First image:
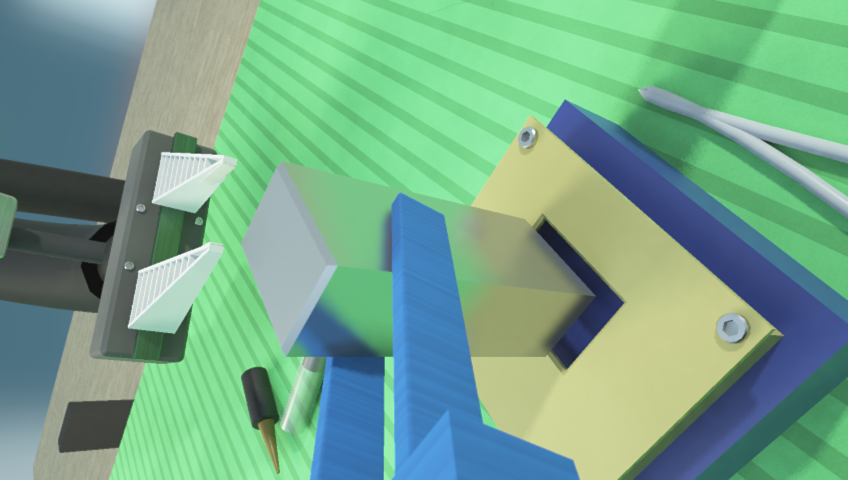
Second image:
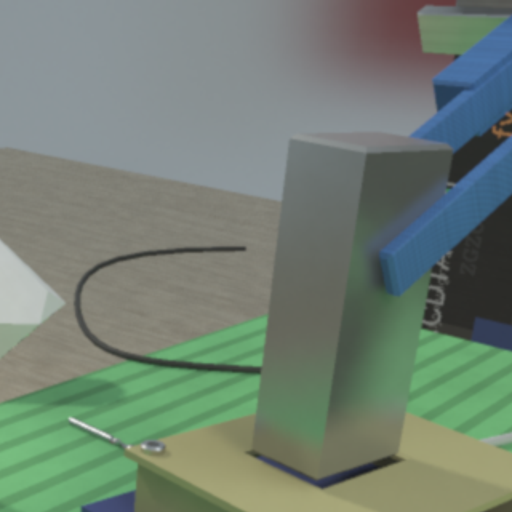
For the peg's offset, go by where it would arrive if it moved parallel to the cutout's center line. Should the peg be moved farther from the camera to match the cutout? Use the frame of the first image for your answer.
No
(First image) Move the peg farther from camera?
No
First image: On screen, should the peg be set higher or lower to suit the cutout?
lower
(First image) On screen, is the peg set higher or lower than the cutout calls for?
higher
